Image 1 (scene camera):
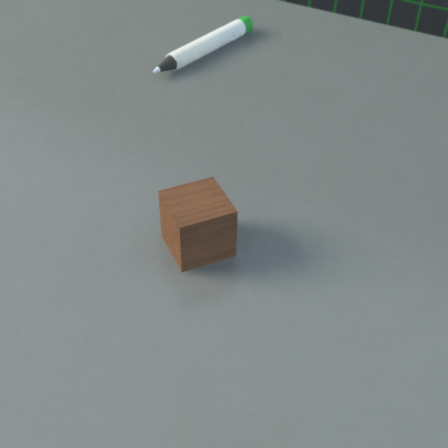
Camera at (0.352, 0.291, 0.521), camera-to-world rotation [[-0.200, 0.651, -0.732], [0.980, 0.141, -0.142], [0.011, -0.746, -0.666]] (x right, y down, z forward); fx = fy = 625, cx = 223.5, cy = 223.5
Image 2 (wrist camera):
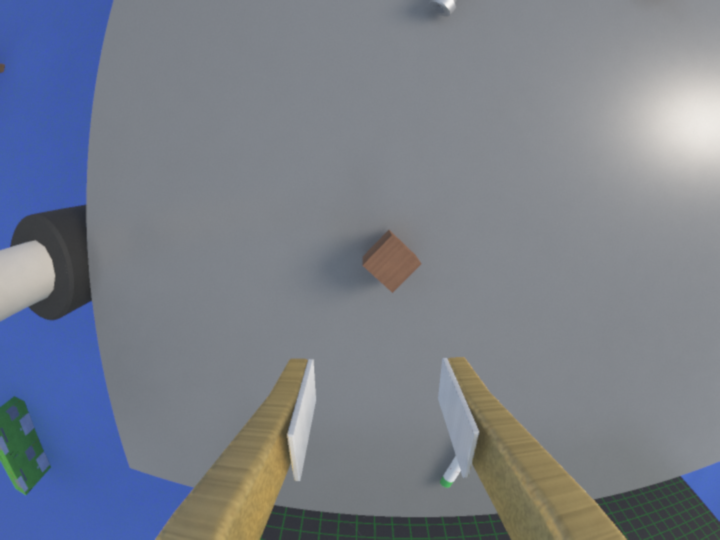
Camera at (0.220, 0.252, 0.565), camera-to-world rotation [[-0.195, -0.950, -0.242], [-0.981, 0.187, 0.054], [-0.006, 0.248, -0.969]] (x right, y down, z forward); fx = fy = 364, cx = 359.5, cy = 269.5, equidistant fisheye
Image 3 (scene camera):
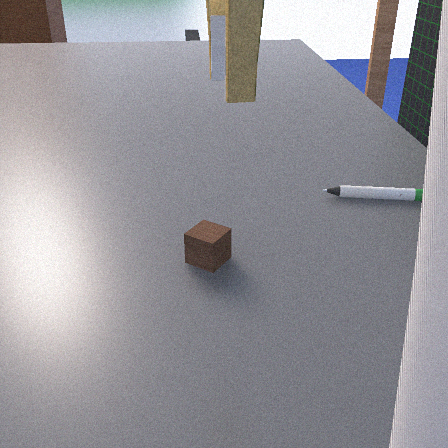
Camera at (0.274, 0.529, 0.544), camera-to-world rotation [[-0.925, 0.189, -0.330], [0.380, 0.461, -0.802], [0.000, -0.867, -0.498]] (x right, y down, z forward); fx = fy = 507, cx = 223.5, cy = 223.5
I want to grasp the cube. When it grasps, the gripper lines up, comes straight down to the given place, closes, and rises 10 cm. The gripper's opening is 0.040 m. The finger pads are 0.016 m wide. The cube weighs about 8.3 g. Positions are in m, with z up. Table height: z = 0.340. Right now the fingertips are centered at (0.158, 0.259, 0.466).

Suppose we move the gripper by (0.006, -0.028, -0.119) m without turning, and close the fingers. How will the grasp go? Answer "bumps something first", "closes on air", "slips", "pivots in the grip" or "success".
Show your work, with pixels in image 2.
Open fingertips: (380, 261) and (444, 261)
Their height above the table: 0.007 m
Way in: a finger hits the cube at (381, 255).
Answer: bumps something first

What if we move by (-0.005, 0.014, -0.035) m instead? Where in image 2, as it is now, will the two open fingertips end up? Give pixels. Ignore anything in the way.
(295, 351) and (391, 351)

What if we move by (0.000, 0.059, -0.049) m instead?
(210, 340) and (290, 343)

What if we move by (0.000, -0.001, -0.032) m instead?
(326, 337) and (427, 337)

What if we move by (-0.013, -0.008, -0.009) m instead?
(349, 394) and (461, 391)

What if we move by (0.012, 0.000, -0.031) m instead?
(316, 310) and (420, 310)

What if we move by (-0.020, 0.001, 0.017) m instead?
(321, 460) and (450, 457)

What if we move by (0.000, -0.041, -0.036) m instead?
(424, 315) and (515, 313)

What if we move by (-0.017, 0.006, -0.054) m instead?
(325, 351) and (410, 351)
